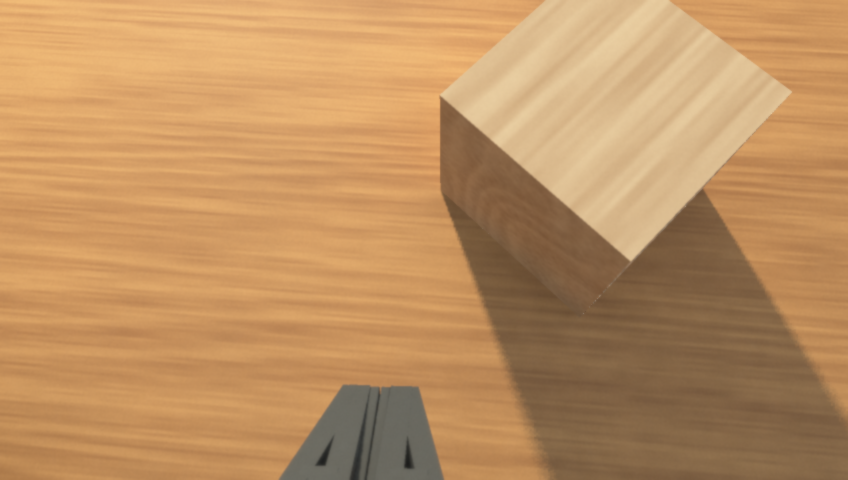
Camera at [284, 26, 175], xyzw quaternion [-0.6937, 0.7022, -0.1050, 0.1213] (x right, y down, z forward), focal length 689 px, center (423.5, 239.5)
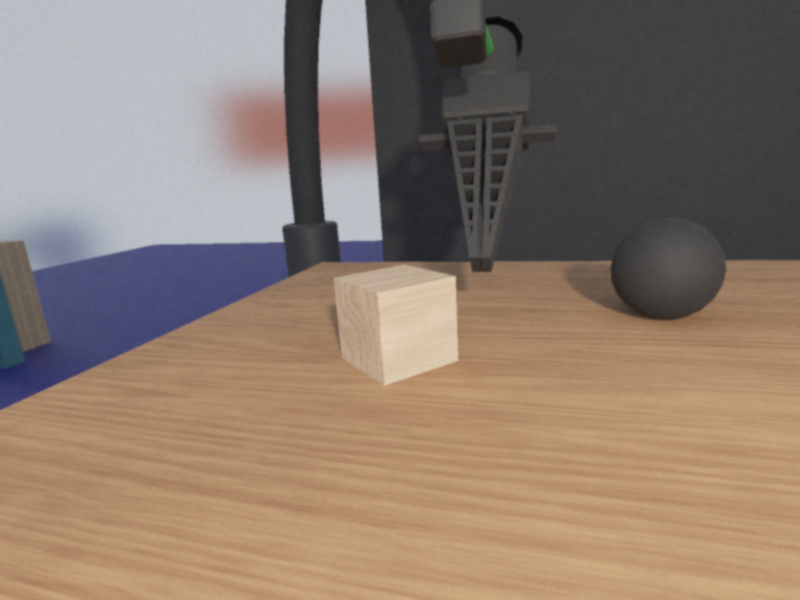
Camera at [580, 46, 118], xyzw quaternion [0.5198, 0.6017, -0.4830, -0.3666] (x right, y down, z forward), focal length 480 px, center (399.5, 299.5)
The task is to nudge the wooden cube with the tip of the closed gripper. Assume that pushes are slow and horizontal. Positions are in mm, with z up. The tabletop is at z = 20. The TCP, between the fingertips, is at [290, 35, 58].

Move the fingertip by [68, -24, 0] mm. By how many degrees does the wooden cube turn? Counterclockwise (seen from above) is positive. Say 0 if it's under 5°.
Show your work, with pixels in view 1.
The push goes from [381, 429] to [508, 67].
In view 1, it goes mostly up.
The center of mass is at [589, 148]. Projected to the push's height, it's at [606, 111].
The push's line passes left of the center of mass.
Pushing up, left of the center of mass, turns it clockwise.
Answer: -38
